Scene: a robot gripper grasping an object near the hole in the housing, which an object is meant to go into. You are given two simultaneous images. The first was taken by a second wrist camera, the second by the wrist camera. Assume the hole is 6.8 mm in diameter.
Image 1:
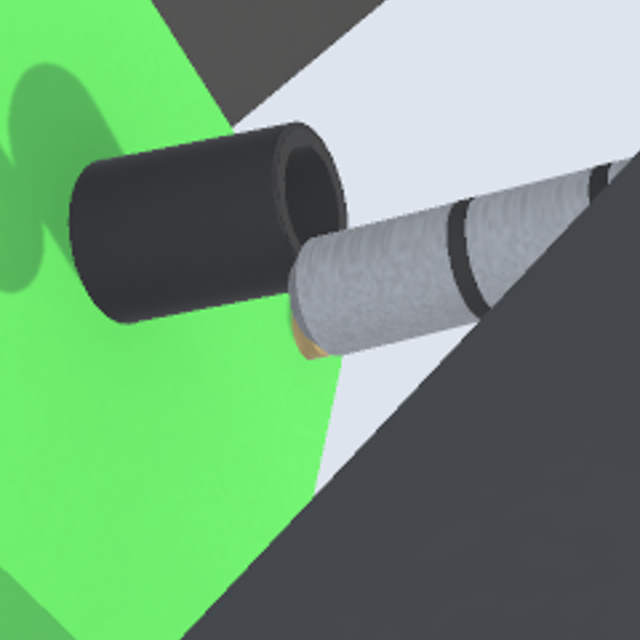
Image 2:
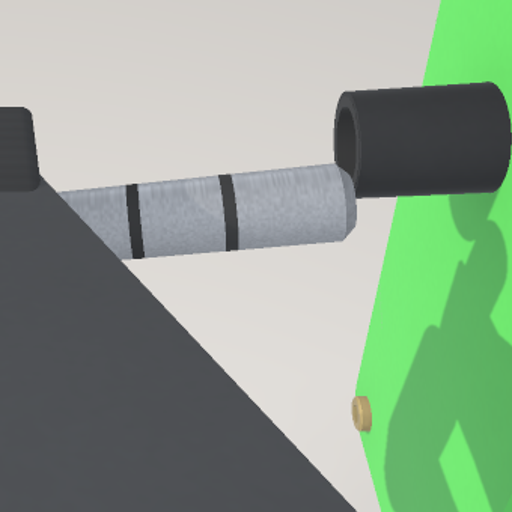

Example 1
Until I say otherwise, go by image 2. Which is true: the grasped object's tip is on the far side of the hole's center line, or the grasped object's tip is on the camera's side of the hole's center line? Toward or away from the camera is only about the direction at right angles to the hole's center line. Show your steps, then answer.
Image 2: tip at [350, 201], hole at [346, 145]
Image 1: tip at [310, 301], hole at [312, 203]
Let g be the gap along the axis, d the offset away from image 2's camera, and s the offset downward in image 2
s ≈ 4.7 mm
In image 2 it looks -0.2 mm out along the axis: 0.97 g + 0.23 d - 0.01 s = -0.2
In image 1 it looks 5.0 mm across the axis (down is positive): -0.99 d - 0.16 s = 5.0
Solving: g = 1.2 mm, d = -5.8 mm
Final answer: camera's side
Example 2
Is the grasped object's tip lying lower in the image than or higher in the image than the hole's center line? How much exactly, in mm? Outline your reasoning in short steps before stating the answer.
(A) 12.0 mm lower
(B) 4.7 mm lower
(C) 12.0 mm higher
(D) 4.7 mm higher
Tip at [350, 201], hole at [346, 145]
Gap along the axis ≈ 1.3 mm
Pushed straight in, it lands at [367, 200]
Its miss has a component of 56.0 px down in the image
Scale that way ≈ 11.99 px/mm
Offset = 56.0 / 11.99 = 4.7 mm
Final answer: B
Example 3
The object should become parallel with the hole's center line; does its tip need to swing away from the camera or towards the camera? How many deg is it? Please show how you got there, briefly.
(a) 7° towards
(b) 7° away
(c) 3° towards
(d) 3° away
If it were straight, the object would be seen about 76° from end-on
It's seen about 79° from end-on
Its rear end leans 79 - 76 = 3° away from the camera, so its tip points towards the camera
Final answer: d
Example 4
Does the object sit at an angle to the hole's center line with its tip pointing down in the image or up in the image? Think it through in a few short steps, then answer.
Tip at [350, 201]
20 mm back along its center line: [100, 224]
If it were straight, that would be at [98, 212]
The difference has a component of 13.1 px down in the image
At about 11.72 px/mm, that's 13.1 / 11.72 = 1.1 mm
Its rear end leans asin(1.1 / 20) = 3° that way, so its tip points up in the image
Final answer: up
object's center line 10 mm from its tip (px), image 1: [492, 255]
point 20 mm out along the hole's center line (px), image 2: [111, 158]
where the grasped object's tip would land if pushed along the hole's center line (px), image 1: [287, 305]
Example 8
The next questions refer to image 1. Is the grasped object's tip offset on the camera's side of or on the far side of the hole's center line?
camera's side
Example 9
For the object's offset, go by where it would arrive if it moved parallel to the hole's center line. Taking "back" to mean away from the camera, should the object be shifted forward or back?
back
